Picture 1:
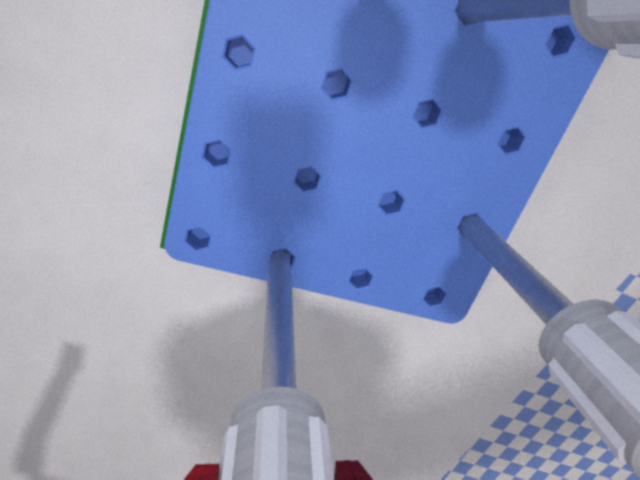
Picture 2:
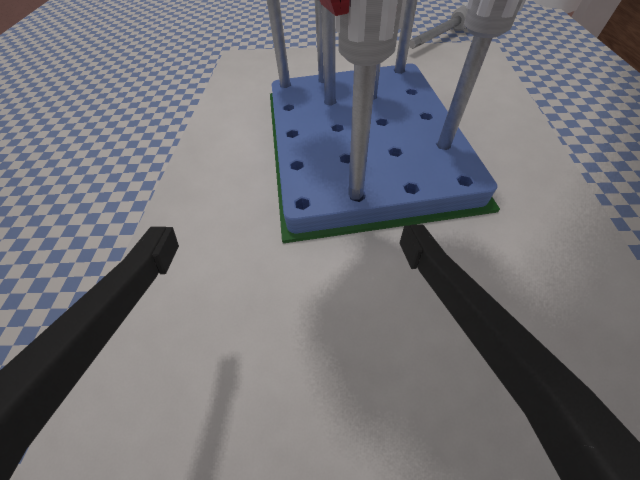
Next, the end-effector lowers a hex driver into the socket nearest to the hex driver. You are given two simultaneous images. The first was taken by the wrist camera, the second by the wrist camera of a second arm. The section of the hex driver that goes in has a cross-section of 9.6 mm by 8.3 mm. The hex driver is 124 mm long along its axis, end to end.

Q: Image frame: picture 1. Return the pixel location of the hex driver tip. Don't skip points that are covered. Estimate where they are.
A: (279, 259)
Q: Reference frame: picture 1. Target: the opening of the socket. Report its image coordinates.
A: (282, 260)
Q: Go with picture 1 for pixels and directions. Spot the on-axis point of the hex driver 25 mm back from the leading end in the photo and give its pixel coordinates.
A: (279, 290)
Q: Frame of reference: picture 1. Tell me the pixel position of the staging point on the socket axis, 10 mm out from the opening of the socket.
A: (282, 271)
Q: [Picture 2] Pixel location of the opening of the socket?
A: (357, 195)
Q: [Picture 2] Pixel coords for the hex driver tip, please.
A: (355, 195)
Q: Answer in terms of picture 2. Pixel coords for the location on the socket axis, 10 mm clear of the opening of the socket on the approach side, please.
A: (358, 184)
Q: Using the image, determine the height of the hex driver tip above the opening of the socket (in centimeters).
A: 0.02
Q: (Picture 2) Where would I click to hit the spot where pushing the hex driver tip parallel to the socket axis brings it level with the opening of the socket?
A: (355, 195)
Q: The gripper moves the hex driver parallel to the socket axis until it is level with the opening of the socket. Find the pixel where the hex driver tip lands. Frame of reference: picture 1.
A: (279, 259)
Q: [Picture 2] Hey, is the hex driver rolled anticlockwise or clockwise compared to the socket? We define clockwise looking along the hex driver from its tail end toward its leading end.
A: Anticlockwise
